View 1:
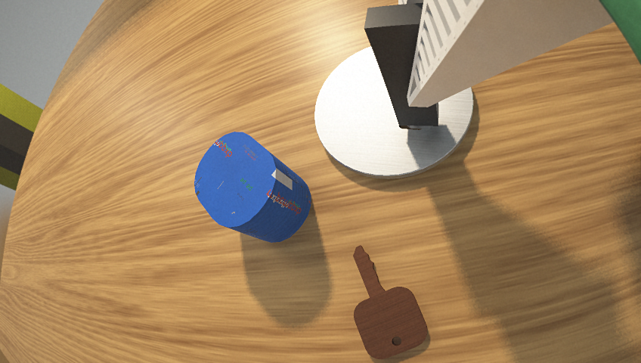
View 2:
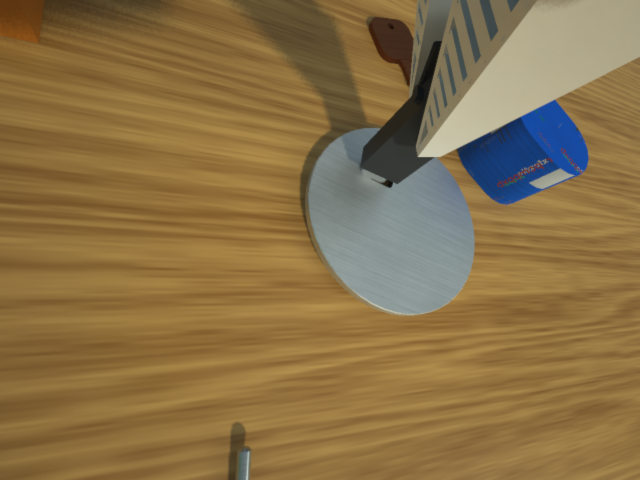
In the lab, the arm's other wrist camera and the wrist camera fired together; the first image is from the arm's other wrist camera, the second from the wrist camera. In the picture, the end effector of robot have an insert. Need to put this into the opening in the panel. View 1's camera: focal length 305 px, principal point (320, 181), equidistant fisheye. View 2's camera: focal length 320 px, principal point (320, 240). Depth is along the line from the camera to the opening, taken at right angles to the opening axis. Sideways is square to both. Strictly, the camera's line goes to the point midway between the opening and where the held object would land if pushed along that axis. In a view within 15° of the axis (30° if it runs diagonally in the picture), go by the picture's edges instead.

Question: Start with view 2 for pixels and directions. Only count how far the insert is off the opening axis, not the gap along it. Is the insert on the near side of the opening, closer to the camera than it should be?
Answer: Yes
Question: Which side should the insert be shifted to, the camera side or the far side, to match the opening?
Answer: The far side, 2.3 mm.
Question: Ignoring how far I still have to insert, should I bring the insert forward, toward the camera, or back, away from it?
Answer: I should bring it back.
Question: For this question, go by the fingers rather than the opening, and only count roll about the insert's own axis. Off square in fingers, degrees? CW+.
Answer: +13°
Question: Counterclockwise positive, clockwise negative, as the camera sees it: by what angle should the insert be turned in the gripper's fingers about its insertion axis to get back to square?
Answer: 13°
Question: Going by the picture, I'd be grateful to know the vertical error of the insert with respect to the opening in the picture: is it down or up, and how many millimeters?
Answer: Up, 3.6 mm
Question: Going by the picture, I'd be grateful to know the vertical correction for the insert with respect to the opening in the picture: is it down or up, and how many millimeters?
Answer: Down, 3.6 mm
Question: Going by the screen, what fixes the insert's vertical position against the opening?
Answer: Bring it lower
